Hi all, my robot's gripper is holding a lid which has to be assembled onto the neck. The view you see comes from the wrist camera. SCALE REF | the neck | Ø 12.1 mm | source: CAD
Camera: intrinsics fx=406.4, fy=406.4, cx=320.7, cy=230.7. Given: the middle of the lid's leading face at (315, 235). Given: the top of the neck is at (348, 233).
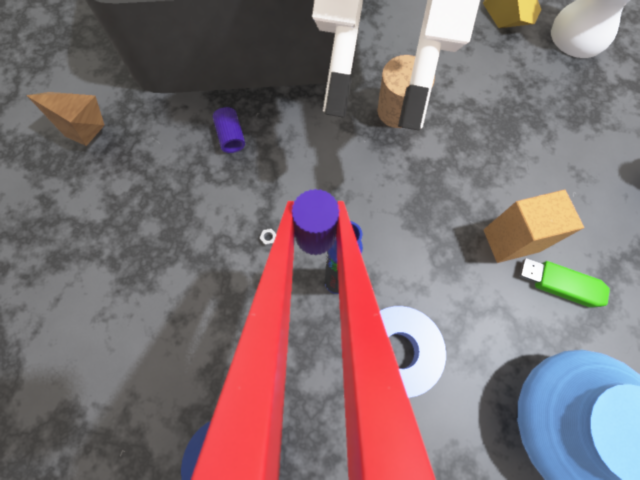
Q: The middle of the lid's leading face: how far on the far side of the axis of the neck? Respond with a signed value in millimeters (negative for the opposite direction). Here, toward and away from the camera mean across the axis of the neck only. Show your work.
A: Lower end at (315, 235), neck at (348, 233)
Gap along the axis ≈ 1.8 mm
Pushed straight on, it lands at (315, 237)
Its miss has a component of 7.2 px to the near side
Scale that way ≈ 2.21 px/mm
Offset = 7.2 / 2.21 = 3.3 mm
So: -3.3
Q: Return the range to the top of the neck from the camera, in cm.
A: 17.5 cm
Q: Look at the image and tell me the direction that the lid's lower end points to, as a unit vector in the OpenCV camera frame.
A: [-0.02, 0.35, 0.94]
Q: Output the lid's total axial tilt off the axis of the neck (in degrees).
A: 1
